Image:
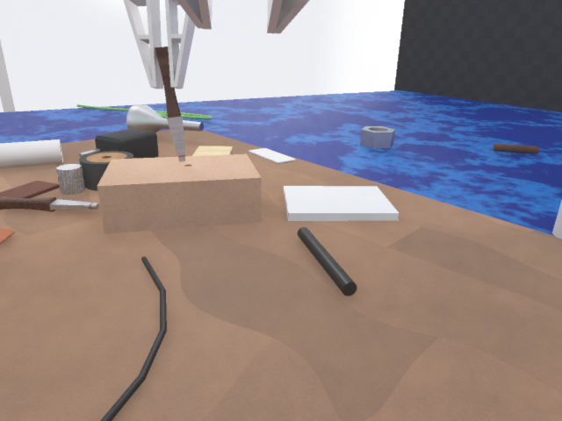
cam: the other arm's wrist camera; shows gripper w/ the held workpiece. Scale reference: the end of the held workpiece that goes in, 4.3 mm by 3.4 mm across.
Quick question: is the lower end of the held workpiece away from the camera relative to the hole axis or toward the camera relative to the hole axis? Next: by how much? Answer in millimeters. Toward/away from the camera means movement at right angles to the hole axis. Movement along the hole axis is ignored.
Can't tell exactly from this view: somewhere between 9.0 mm toward and 1.0 mm away. I'd look again from closer, or from another side.
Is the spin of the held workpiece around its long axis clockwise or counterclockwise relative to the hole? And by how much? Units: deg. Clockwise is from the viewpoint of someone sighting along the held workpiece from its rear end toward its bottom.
Hard to tell from this view: somewhere between 18° clockwise and 48° counterclockwise. A closer look or another angle would help.
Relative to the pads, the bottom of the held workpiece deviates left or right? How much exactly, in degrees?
Right, 5°
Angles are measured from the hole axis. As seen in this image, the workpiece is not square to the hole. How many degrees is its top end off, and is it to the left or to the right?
6 degrees, to the left
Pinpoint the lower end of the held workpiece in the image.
x=182, y=161
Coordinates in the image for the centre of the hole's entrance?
x=188, y=165
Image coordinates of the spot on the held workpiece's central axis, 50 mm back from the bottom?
x=167, y=77
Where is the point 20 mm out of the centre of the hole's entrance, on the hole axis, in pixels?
x=186, y=133
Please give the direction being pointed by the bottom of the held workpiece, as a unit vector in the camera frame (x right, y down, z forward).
[0.10, 0.94, 0.34]
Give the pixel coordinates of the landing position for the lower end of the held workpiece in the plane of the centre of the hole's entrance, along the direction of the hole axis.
x=182, y=166
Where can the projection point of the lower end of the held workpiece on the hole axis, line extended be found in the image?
x=187, y=160
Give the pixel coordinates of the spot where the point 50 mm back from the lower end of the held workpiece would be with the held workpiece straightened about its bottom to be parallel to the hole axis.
x=176, y=77
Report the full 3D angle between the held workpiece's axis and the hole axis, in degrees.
7°
